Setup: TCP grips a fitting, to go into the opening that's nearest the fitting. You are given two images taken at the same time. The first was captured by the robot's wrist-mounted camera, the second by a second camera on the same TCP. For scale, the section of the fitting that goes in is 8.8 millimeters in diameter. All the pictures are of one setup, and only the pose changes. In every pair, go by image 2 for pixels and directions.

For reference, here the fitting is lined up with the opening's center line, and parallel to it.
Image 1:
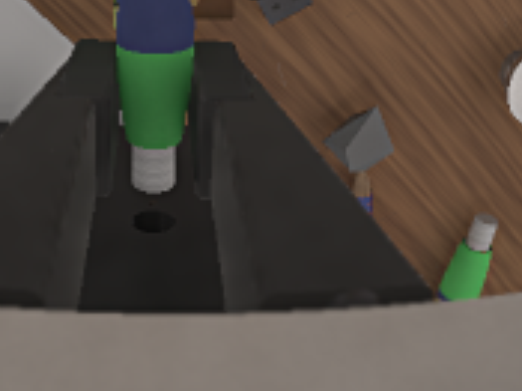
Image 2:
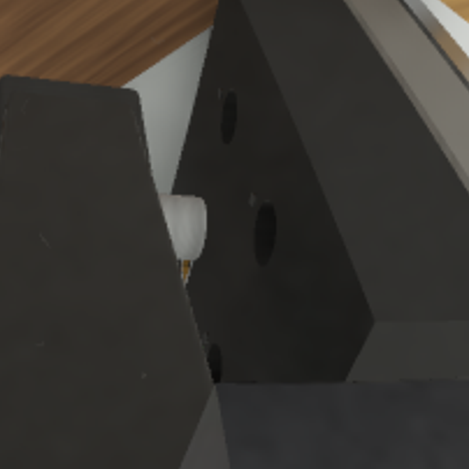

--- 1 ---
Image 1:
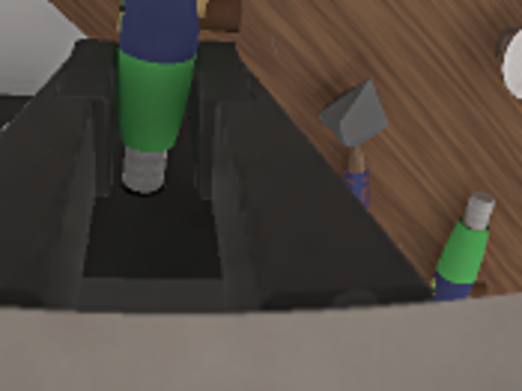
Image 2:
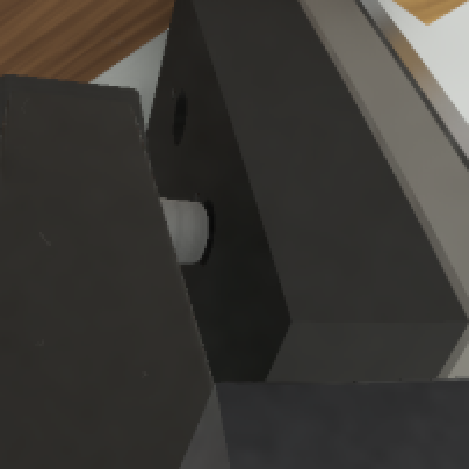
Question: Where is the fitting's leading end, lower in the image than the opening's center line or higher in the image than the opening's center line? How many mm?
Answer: 0.2 mm lower
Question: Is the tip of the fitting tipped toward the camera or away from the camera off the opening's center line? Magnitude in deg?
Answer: 7 degrees away
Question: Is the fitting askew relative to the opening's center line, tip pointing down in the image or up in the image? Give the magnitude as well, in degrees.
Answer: 1 degree down
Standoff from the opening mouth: 1.3 mm
